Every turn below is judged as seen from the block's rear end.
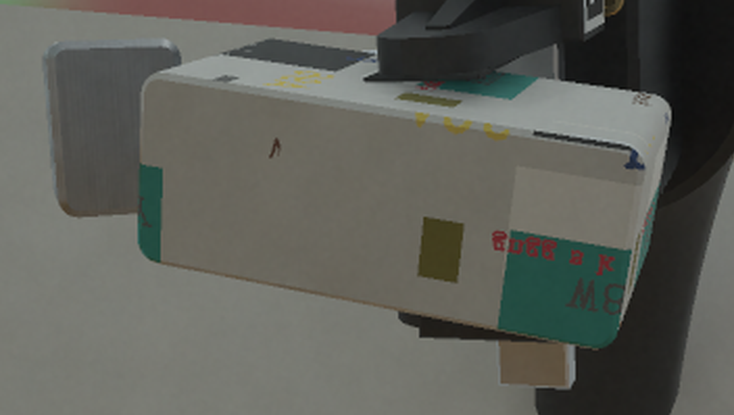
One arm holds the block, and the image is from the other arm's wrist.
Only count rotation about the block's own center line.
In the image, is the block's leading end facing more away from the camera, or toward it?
toward
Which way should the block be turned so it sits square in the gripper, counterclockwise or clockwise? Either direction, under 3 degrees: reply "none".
clockwise
